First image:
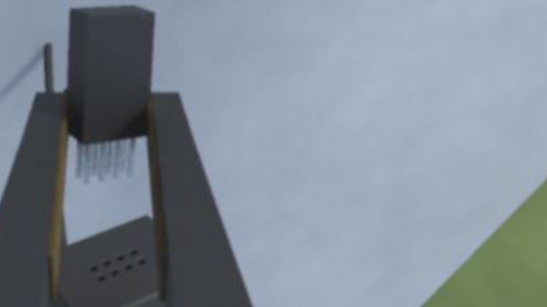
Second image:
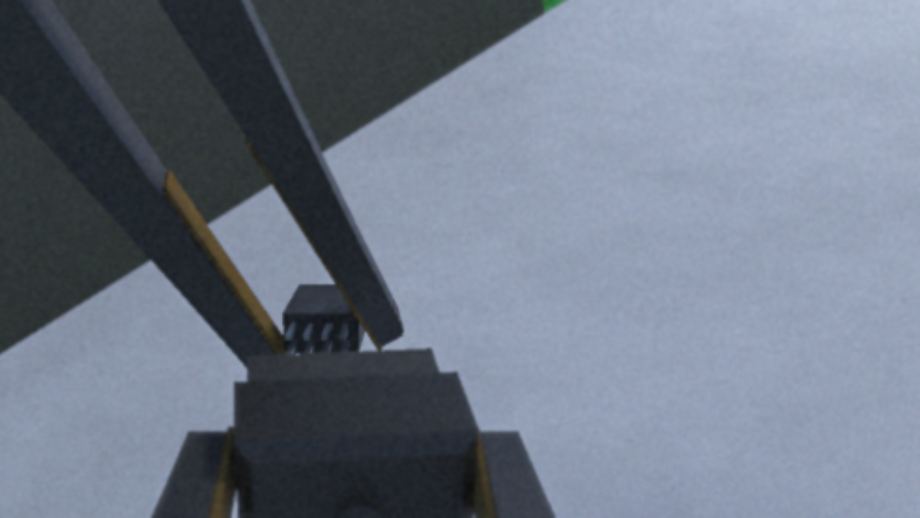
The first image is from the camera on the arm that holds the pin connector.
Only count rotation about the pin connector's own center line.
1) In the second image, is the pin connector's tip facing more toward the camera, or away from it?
Toward
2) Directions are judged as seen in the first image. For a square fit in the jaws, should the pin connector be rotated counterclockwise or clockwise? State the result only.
Clockwise
